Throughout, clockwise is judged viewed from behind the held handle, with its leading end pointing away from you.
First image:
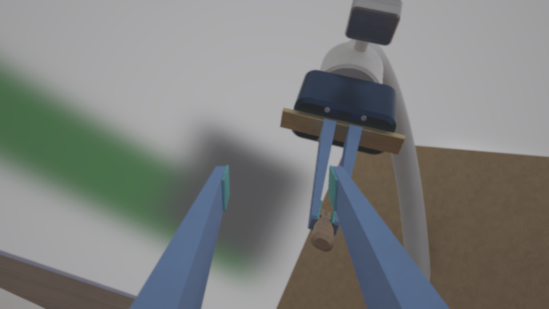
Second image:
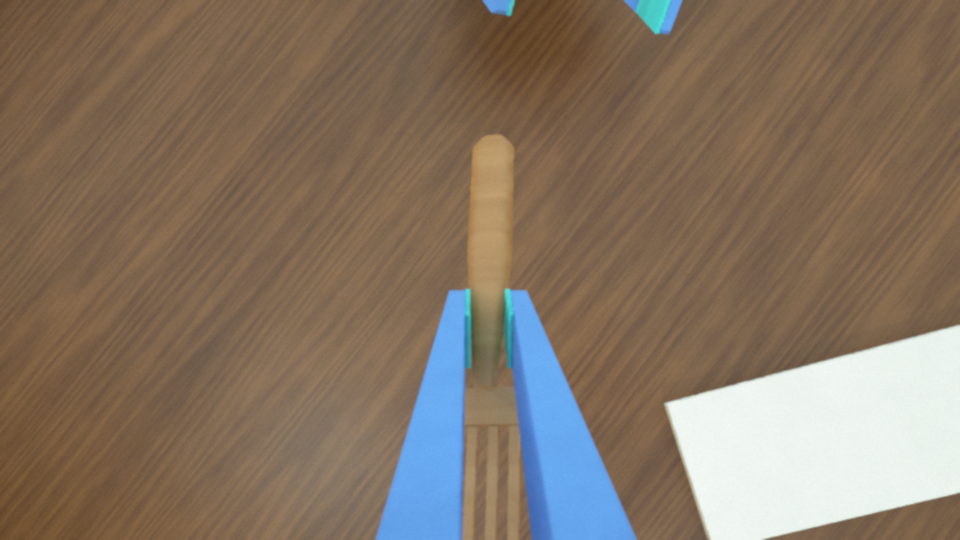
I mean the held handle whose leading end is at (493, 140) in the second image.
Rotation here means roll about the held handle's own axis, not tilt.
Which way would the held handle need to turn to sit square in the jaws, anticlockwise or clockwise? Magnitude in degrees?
11 degrees clockwise
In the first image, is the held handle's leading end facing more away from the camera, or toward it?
Toward
